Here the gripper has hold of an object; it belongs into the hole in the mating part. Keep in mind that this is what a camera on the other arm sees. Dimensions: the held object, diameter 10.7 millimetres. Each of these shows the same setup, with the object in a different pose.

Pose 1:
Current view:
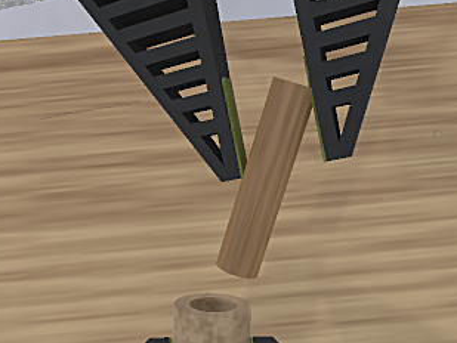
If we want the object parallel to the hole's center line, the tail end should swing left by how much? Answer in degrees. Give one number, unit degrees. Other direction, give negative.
14
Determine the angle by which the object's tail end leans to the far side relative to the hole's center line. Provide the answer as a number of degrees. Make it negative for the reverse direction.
-4
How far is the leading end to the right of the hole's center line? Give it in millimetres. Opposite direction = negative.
5.7
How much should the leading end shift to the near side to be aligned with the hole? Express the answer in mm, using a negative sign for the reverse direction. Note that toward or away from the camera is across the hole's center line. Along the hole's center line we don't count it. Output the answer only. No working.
-2.7

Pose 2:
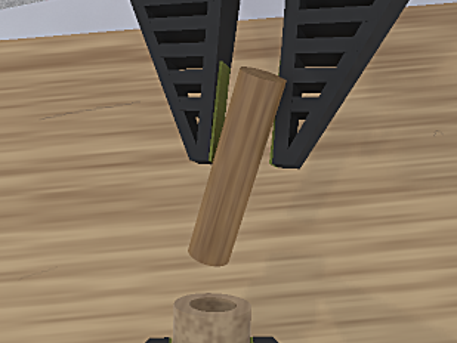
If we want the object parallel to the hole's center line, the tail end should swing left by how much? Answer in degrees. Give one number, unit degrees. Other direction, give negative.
13
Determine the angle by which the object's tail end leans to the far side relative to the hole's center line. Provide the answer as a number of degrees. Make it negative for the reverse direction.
-15
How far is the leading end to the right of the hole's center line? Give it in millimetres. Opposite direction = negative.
-1.5
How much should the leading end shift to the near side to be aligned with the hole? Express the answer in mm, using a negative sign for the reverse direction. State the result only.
0.3

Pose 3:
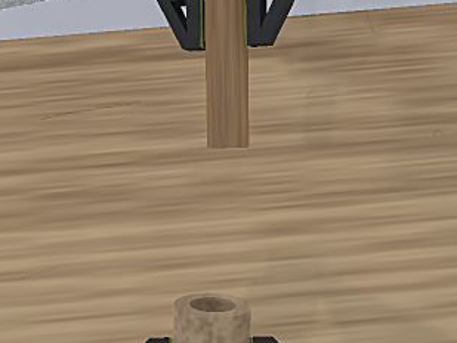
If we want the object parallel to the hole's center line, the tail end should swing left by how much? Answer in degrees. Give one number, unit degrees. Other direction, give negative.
-3
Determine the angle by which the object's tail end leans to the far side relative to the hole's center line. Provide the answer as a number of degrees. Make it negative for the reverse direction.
1
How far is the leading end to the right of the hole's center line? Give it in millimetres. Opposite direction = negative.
2.4
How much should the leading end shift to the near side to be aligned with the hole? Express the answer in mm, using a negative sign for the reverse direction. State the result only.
6.5

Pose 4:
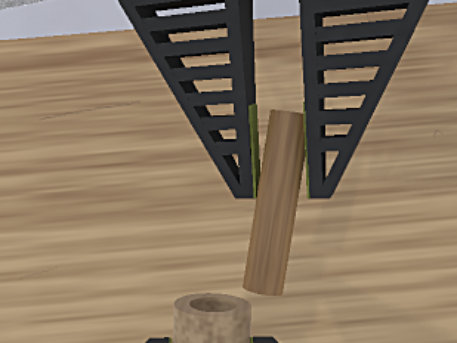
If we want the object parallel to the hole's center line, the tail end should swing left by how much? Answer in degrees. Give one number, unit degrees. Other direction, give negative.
6
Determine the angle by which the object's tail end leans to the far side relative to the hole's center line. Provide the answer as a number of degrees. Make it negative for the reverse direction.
3
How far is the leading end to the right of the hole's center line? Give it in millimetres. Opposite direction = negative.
12.7
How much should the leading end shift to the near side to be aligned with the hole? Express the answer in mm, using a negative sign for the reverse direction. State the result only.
7.4

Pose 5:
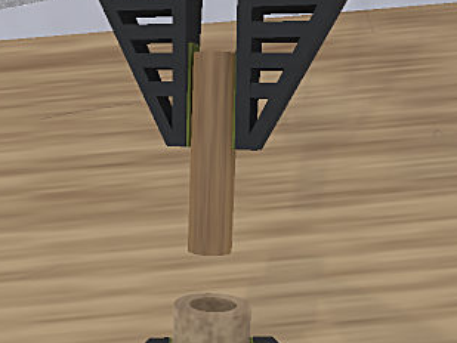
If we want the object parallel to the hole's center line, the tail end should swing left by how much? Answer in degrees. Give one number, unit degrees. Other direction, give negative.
0
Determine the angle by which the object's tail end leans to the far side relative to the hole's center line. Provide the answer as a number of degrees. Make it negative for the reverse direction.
0
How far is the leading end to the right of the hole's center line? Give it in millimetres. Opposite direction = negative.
-1.2
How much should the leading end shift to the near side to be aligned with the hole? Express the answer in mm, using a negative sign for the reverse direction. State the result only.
-4.3

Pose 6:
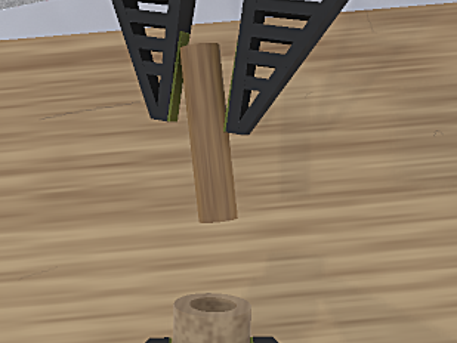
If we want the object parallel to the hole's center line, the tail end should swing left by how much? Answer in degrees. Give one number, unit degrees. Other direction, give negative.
-8
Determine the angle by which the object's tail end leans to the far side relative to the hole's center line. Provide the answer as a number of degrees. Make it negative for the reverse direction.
3
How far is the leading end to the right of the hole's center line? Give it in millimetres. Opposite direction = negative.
0.7
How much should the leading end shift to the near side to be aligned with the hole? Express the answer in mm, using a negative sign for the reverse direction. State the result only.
14.7

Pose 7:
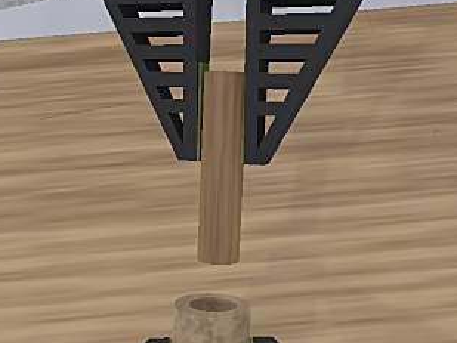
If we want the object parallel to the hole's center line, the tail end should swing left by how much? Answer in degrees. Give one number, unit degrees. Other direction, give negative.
0
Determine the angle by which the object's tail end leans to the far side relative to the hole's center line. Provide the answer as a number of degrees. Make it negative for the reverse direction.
0
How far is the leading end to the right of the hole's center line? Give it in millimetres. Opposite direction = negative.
0.9
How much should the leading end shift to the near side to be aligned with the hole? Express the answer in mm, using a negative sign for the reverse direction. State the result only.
2.9

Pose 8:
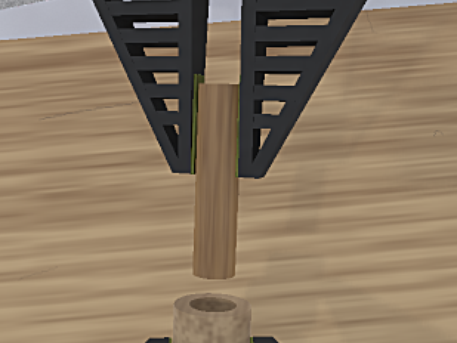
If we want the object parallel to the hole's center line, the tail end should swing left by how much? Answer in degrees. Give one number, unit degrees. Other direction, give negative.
0
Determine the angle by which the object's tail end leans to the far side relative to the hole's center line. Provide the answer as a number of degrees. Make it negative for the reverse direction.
0
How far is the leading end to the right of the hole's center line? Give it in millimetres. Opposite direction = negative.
0.0
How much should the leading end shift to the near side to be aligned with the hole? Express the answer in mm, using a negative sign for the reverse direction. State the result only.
0.0
